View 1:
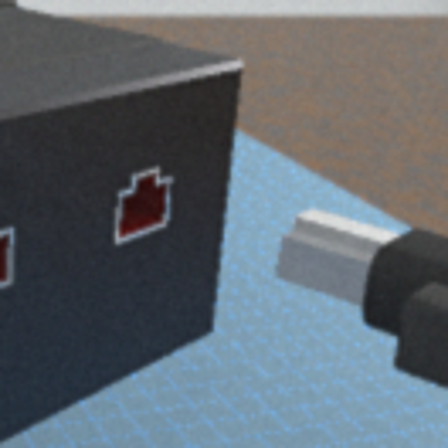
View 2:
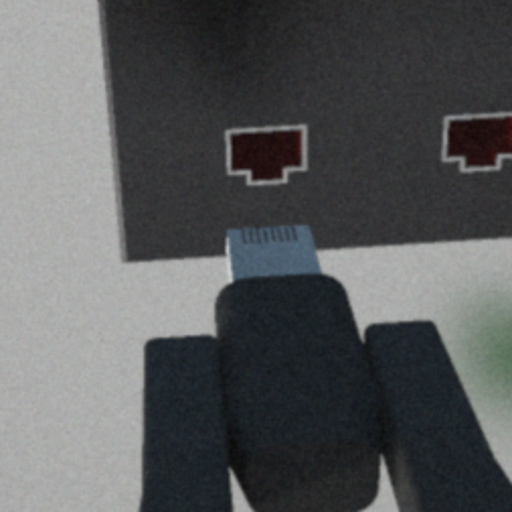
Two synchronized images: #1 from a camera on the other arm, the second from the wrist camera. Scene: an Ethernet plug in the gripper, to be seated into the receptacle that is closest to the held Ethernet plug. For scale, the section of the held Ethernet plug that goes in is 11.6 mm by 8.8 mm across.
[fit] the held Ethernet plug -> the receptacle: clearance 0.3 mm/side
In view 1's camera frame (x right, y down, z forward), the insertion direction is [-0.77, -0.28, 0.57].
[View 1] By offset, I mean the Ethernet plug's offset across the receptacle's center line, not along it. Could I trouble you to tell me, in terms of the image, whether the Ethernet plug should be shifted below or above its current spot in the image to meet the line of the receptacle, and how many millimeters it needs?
Below, 2.1 mm
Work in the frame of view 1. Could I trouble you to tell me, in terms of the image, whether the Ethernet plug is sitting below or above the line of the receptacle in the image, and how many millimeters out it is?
Above, 2.1 mm
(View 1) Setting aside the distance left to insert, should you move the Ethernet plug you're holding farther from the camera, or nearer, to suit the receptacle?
Nearer
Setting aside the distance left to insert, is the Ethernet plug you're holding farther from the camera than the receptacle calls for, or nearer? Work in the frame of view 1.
Farther
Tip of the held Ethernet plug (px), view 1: (297, 246)
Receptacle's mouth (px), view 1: (143, 209)
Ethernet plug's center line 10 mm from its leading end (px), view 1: (358, 265)
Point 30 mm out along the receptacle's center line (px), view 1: (304, 263)
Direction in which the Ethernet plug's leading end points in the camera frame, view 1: [-0.78, -0.27, 0.57]
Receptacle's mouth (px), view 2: (266, 150)
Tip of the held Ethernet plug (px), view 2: (267, 246)
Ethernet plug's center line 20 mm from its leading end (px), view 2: (286, 340)
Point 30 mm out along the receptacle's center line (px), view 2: (291, 251)
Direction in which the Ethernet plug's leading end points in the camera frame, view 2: [-0.04, -0.37, 0.93]
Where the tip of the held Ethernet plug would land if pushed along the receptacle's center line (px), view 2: (249, 156)
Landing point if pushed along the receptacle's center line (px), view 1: (155, 200)
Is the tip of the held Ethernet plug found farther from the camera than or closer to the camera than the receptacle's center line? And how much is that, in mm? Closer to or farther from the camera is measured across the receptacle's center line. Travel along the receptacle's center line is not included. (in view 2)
0.5 mm farther
